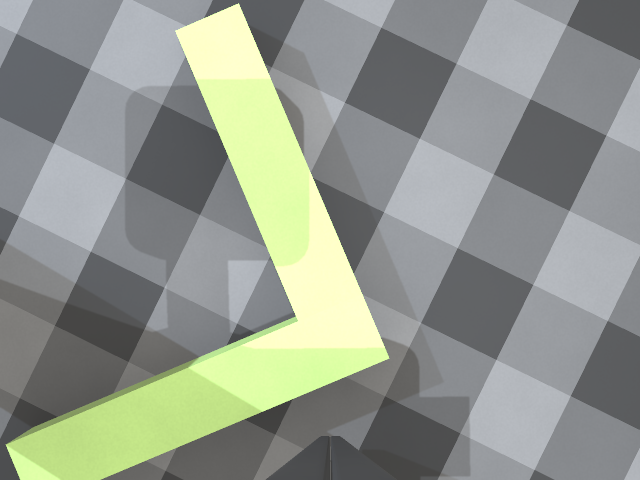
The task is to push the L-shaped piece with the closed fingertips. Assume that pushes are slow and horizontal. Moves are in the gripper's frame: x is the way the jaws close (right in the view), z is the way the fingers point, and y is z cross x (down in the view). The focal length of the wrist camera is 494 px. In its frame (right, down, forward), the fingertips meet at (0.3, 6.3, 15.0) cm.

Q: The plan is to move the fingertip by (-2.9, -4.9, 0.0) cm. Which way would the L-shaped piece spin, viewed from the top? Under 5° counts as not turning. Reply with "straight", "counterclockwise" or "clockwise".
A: straight
